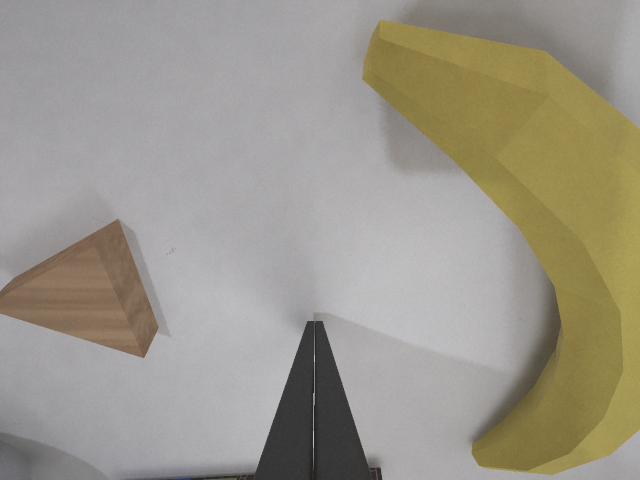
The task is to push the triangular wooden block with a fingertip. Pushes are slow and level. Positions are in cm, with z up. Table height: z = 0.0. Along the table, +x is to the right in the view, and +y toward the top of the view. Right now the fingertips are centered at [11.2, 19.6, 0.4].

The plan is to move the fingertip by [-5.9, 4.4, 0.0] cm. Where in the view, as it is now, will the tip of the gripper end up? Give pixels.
[82, 223]

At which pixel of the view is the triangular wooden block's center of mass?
[87, 293]

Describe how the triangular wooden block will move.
It slides, and turns counterclockwise by about 30° (seen from above).

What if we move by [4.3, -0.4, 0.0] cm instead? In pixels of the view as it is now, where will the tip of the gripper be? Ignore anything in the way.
[442, 344]

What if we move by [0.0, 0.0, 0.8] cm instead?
[314, 356]
